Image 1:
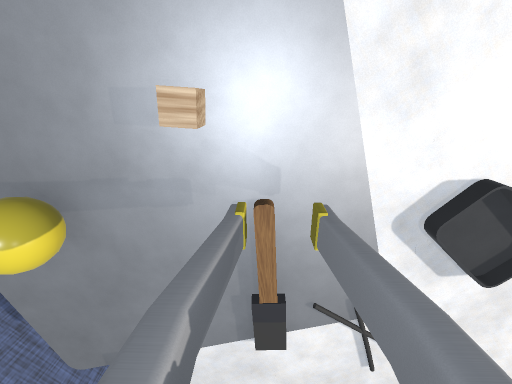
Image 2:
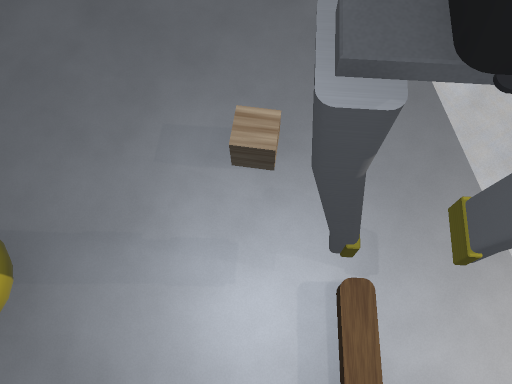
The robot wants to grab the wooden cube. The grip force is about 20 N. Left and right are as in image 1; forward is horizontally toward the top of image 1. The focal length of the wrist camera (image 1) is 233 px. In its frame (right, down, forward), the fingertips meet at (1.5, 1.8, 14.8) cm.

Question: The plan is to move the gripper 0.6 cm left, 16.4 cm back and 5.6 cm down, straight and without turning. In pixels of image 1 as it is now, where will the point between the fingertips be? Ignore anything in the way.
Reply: (264, 324)

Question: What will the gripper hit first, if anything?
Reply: The paintbrush

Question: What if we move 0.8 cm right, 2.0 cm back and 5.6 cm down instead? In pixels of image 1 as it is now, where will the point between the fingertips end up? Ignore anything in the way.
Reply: (283, 208)
